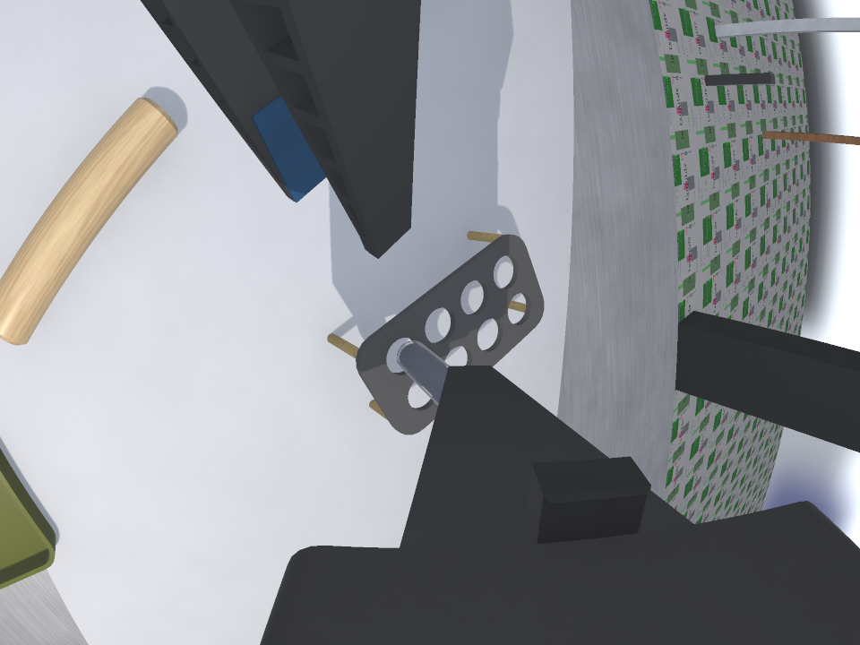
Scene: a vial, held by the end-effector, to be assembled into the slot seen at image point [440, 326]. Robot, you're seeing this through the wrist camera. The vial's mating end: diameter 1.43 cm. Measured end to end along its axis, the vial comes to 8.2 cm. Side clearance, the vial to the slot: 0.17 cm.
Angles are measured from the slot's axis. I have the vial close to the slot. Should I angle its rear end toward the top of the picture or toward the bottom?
Top
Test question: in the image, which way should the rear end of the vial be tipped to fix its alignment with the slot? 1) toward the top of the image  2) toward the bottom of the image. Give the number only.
1
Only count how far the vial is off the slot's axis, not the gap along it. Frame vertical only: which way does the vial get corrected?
Toward the top
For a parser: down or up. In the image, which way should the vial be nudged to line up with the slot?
up
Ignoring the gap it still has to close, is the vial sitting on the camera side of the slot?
Yes
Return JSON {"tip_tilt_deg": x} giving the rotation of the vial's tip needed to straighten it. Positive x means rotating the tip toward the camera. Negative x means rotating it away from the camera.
{"tip_tilt_deg": 11}
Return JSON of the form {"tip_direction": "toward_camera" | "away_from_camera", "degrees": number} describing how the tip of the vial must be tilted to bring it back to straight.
{"tip_direction": "toward_camera", "degrees": 11}
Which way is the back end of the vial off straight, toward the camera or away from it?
Toward the camera, by 11°.
